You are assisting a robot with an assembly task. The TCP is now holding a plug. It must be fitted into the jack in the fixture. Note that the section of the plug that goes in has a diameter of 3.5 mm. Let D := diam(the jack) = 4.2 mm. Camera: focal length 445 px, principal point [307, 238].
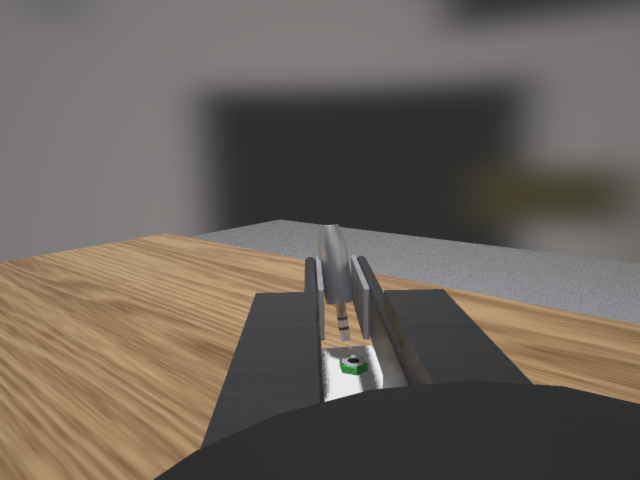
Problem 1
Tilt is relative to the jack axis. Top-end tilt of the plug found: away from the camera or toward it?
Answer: The top end is tilted 8° away from the camera.
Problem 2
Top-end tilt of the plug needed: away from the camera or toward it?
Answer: The top end needs tilting 8° toward the camera.
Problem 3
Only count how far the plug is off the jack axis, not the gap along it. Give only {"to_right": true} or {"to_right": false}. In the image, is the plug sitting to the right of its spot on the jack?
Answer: {"to_right": false}
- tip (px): [345, 340]
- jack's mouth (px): [353, 360]
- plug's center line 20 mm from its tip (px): [337, 284]
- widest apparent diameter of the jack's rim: 12 px
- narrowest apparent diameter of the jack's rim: 6 px
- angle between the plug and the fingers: 99°
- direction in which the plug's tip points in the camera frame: [0.15, 0.99, 0.05]
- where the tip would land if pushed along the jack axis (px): [345, 360]
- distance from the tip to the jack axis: 3 mm
